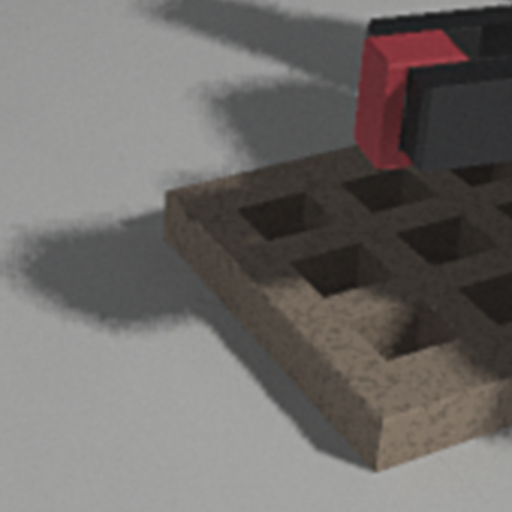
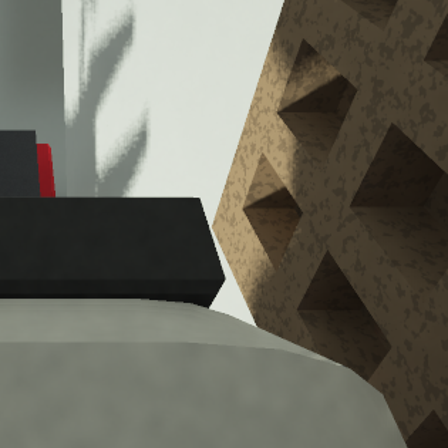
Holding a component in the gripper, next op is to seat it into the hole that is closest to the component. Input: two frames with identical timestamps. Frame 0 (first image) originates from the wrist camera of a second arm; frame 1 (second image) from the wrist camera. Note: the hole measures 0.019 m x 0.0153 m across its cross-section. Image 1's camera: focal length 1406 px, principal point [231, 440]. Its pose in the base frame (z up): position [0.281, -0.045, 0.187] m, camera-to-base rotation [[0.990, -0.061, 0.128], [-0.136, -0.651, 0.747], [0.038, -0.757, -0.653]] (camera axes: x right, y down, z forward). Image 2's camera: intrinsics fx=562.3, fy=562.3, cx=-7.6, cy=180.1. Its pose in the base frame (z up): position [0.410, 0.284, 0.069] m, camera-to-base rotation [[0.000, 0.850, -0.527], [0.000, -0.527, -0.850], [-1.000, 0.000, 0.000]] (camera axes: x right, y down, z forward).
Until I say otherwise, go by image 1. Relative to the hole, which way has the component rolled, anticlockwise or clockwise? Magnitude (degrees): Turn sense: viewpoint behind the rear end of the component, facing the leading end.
Clockwise, 10.5°
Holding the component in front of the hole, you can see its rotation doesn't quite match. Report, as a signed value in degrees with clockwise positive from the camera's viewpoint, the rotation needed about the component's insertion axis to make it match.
-10.5 degrees
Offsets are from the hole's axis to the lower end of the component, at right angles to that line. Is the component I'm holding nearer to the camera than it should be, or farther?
It's nearer than it should be.
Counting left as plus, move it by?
-5 mm
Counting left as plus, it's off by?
5 mm
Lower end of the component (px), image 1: [402, 152]
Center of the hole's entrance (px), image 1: [404, 329]
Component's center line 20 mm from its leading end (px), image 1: [415, 52]
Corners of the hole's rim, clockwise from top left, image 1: [346, 321], [421, 299], [462, 337], [386, 361]
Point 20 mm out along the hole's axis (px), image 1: [416, 248]
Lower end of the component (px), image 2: [51, 189]
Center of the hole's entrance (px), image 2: [269, 210]
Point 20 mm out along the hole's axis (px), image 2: [169, 210]
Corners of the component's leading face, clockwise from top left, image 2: [50, 147], [55, 199], [51, 231], [47, 180]
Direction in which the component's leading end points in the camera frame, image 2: [1.00, 0.00, 0.00]
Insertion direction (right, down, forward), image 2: [1.00, 0.00, 0.00]
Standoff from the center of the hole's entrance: 43 mm
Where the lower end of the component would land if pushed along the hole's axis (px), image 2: [257, 189]
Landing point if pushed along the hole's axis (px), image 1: [378, 336]
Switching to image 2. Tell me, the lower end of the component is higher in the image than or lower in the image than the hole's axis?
Higher
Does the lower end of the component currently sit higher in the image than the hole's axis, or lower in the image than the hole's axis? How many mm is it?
Higher, 4 mm
